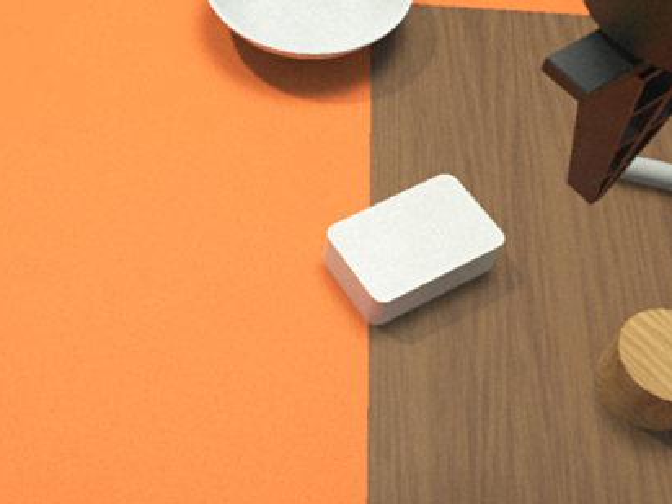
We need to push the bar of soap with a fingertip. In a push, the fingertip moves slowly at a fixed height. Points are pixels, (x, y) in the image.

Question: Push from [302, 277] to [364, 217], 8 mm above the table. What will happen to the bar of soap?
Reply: It slides, and turns clockwise by about 35° (seen from above).
